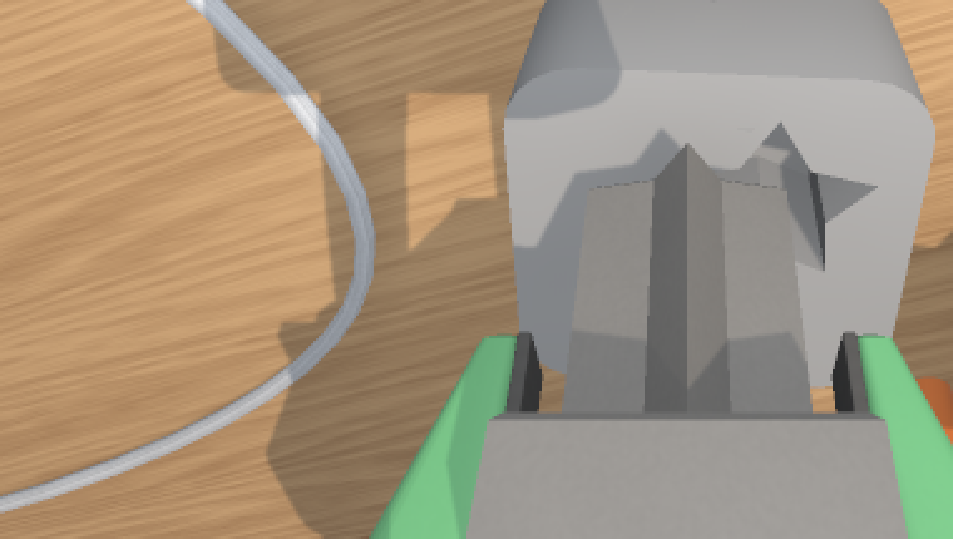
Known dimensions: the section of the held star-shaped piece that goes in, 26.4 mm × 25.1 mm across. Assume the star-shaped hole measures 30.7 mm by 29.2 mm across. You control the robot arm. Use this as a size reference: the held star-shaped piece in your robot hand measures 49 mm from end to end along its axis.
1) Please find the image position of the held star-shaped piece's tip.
(687, 204)
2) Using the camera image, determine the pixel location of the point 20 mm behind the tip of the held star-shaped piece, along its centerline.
(687, 352)
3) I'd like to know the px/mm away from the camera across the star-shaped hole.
5.0
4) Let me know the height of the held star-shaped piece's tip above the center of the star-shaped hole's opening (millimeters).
7 mm
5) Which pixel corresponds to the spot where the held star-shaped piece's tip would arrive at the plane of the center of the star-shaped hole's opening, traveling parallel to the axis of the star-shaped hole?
(688, 167)
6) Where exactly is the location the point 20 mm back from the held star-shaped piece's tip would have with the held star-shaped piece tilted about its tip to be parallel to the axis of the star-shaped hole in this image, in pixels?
(684, 334)
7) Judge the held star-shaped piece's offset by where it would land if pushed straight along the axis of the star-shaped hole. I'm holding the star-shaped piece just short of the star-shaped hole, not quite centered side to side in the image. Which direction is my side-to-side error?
Leftward.
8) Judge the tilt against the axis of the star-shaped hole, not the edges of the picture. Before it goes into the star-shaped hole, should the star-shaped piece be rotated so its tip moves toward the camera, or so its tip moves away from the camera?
It should be rotated so its tip moves away from the camera.
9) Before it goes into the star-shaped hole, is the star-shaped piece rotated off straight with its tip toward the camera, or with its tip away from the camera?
It's rotated with its tip toward the camera.
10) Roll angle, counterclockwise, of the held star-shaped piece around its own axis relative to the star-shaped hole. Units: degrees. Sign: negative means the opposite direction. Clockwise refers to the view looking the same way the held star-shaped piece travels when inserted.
2
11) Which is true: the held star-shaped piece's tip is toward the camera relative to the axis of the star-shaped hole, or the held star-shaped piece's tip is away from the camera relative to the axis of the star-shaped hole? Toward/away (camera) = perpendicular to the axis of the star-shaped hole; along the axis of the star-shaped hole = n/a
toward
